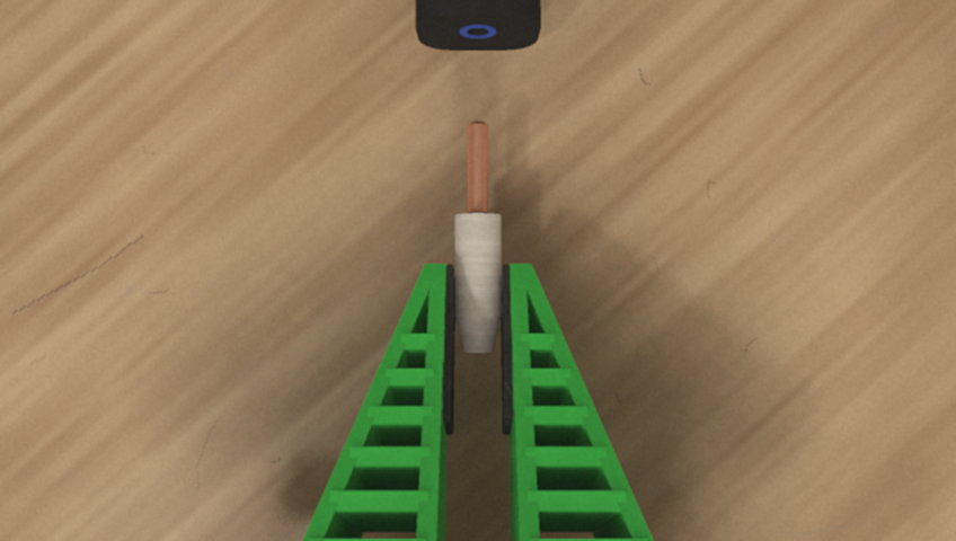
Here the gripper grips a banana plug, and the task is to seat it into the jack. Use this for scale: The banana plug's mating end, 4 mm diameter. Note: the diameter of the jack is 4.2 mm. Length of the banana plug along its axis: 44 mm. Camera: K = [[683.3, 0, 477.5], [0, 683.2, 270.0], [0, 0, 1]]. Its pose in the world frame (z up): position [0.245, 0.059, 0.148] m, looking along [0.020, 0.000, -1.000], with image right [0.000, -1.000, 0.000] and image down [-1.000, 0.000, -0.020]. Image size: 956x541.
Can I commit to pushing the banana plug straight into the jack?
Yes. It's lined up and straight, so push it straight in.

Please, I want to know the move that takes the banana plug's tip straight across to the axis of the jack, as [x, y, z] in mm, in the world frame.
[0.0, 0.0, 0.0]

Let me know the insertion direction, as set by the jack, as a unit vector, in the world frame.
[1.00, 0.00, 0.00]

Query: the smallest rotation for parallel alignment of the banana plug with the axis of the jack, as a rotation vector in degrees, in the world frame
[0, 0, 0]

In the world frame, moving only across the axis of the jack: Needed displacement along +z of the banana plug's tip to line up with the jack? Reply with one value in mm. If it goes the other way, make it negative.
0.0

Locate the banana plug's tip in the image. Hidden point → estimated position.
(477, 122)

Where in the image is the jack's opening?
(477, 31)

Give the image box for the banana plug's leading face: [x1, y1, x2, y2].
[470, 121, 485, 124]

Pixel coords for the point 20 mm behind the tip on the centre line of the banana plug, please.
(477, 225)

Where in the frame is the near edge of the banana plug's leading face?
(477, 121)

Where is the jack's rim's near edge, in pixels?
(477, 27)

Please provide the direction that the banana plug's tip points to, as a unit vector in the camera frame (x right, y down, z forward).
[0.00, -1.00, 0.02]

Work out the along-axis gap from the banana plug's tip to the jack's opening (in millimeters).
17.8 mm

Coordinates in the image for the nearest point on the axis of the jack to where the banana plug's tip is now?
(477, 122)

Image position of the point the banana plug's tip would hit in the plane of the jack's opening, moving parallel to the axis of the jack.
(477, 31)

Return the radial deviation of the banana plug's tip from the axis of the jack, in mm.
0.0 mm
